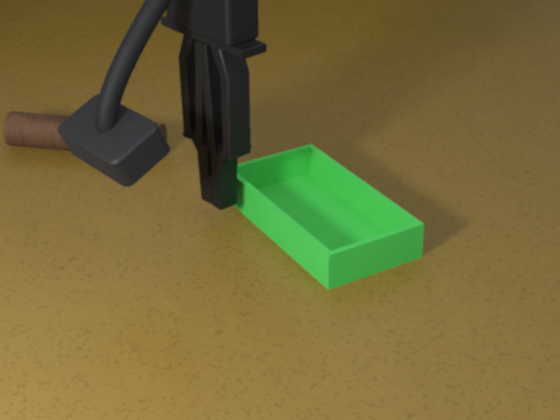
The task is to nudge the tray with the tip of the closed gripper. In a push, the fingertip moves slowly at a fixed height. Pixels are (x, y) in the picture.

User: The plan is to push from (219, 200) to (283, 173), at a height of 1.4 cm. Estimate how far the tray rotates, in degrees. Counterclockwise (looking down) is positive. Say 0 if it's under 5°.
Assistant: -33
